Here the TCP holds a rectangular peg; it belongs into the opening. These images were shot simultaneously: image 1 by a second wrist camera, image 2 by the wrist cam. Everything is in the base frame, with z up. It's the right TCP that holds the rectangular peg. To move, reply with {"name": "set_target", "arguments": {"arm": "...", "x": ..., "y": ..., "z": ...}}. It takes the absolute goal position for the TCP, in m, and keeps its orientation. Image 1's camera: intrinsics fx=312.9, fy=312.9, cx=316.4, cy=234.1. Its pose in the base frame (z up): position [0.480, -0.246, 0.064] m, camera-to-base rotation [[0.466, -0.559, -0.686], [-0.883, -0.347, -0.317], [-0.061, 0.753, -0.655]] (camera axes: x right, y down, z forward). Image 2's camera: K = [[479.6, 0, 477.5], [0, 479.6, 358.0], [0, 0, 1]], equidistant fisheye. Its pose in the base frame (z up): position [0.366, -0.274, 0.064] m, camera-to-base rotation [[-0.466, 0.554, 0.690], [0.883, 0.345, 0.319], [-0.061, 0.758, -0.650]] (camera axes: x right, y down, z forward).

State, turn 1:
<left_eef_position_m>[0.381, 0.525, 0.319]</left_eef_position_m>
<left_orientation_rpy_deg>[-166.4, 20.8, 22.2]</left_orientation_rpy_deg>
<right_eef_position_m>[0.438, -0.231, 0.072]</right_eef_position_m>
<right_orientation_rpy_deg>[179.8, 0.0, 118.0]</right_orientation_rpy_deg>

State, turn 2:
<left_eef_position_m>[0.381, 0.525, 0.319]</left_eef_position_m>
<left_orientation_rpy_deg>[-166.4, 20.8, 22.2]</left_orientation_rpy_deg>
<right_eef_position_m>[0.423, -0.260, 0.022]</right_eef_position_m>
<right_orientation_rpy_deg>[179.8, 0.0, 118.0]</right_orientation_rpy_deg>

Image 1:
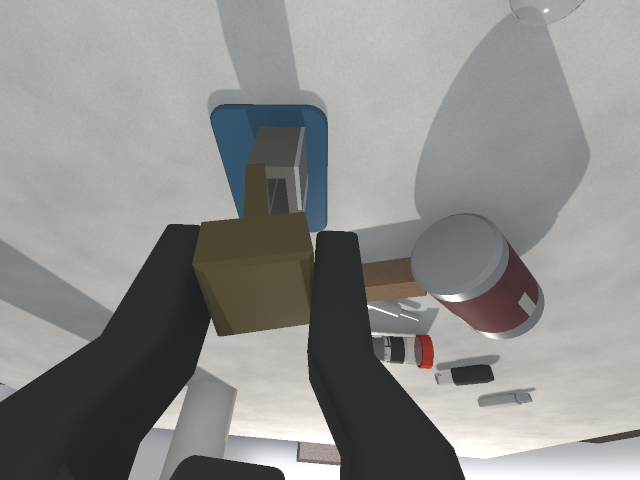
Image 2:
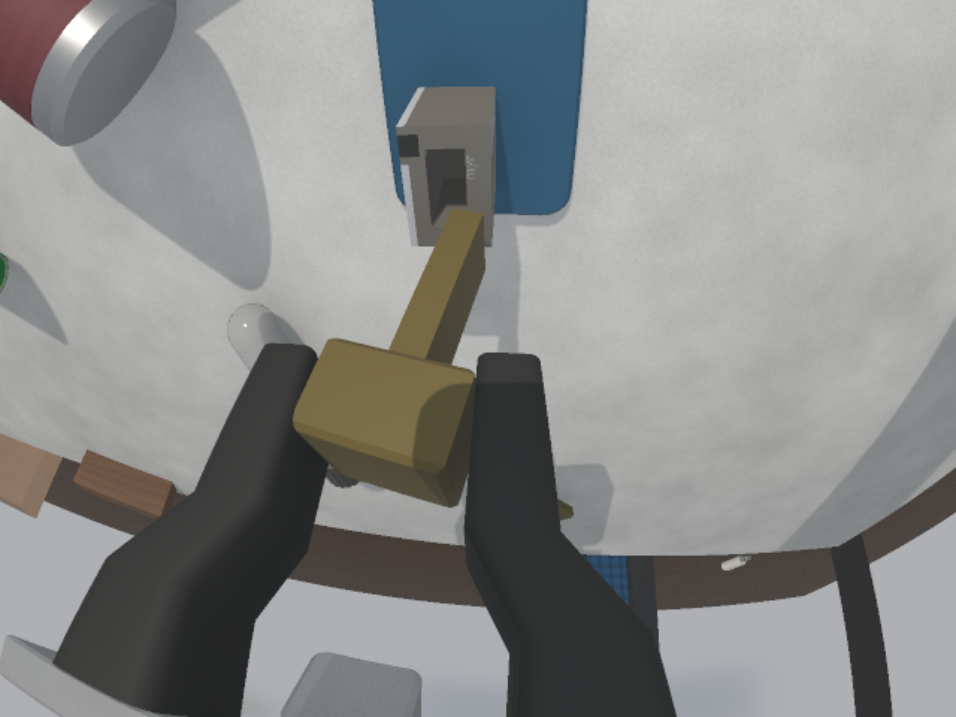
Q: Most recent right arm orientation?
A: [179.8, 0.0, 118.0]
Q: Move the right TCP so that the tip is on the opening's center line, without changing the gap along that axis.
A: {"name": "set_target", "arguments": {"arm": "right", "x": 0.418, "y": -0.268, "z": 0.022}}
